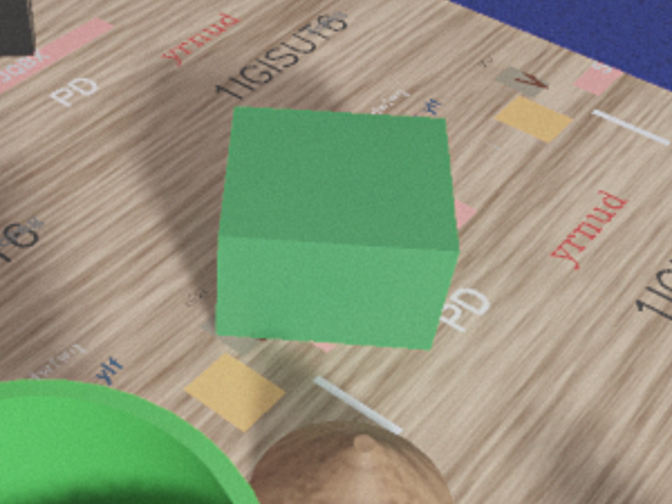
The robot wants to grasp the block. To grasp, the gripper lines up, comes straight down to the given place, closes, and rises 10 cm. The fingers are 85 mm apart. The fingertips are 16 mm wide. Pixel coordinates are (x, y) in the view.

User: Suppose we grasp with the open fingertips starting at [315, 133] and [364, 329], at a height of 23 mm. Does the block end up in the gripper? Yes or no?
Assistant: Yes
